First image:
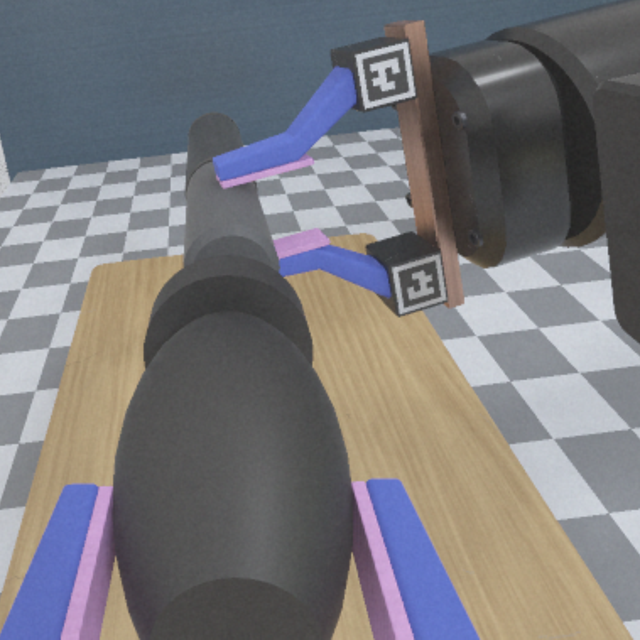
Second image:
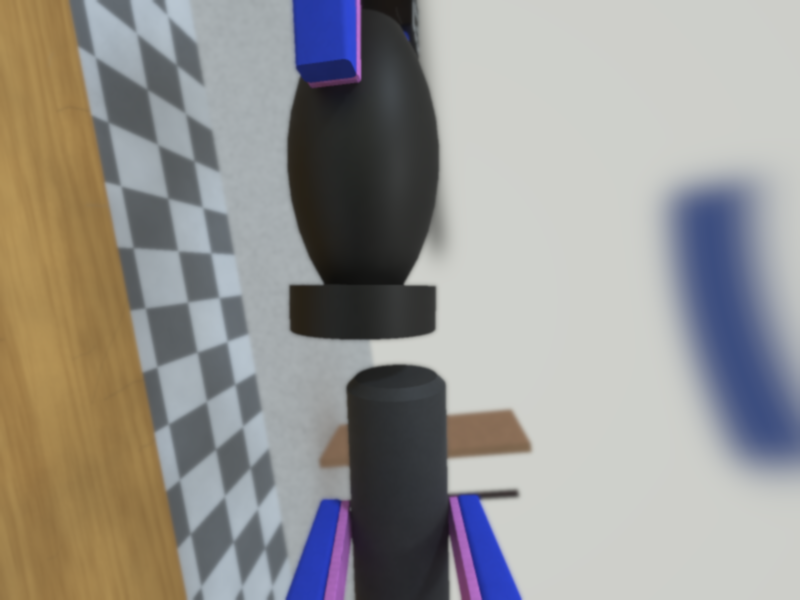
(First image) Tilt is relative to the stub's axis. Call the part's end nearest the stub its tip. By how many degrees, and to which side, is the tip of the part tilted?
2° to the right

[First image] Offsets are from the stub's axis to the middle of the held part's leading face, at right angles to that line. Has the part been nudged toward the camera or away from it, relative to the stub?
Away from it

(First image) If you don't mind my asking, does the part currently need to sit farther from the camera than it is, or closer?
closer

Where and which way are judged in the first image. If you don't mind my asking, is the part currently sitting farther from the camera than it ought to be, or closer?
farther

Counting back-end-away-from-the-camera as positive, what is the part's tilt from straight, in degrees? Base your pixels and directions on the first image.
-2 degrees

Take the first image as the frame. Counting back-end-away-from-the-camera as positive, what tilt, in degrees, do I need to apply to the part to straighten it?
2 degrees

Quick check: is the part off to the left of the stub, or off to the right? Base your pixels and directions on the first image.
It's off to the left.

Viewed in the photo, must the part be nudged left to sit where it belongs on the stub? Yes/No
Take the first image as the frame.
No

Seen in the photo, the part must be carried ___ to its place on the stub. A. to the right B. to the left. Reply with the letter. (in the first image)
A
